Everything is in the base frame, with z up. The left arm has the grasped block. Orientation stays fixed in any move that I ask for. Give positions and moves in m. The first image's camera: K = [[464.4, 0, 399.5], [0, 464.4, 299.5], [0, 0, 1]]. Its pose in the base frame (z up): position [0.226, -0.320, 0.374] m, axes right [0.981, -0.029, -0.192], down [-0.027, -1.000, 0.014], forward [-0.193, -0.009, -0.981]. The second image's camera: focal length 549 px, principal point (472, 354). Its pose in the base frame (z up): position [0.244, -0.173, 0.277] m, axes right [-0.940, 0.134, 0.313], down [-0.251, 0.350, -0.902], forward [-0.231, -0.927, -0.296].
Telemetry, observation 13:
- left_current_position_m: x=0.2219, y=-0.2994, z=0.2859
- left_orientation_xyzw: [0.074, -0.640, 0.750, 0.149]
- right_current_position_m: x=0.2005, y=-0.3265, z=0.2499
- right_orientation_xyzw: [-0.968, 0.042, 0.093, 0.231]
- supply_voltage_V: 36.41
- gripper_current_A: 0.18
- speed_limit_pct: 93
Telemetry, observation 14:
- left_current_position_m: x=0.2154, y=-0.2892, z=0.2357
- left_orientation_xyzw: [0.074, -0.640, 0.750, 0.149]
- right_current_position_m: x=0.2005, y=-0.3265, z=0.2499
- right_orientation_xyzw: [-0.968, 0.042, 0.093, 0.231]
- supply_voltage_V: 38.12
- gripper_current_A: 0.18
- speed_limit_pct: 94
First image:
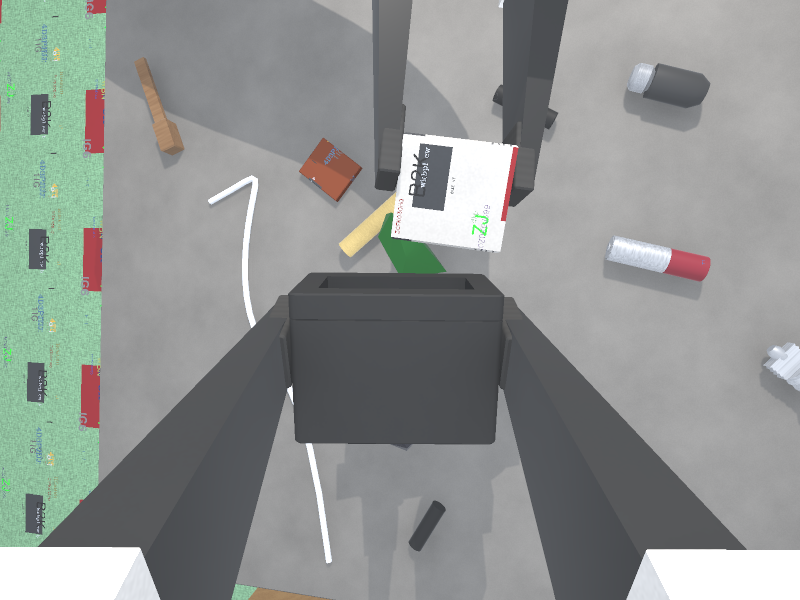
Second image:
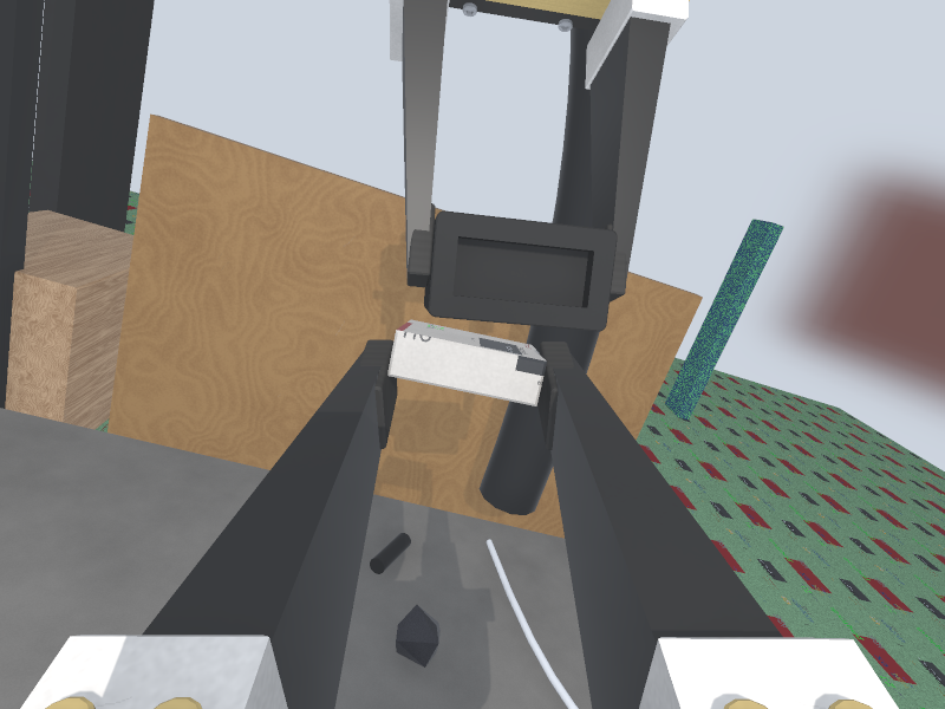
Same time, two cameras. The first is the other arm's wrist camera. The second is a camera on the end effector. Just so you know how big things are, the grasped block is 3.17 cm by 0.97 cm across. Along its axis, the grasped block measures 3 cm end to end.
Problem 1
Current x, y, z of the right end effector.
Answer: x=0.2005, y=-0.3265, z=0.2499
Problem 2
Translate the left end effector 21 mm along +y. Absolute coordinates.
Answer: x=0.2154, y=-0.2682, z=0.2357
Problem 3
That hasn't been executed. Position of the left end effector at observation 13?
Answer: x=0.2219, y=-0.2994, z=0.2859
